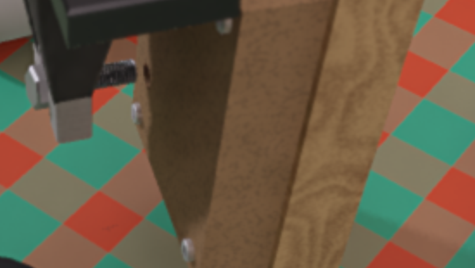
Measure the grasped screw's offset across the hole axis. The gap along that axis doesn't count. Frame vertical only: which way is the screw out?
Toward the top
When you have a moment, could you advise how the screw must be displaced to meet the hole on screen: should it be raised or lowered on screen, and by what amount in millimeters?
Lowered, 1.4 mm
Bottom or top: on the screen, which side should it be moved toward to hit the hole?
bottom
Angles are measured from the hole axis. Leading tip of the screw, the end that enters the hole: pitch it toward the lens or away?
Toward the lens
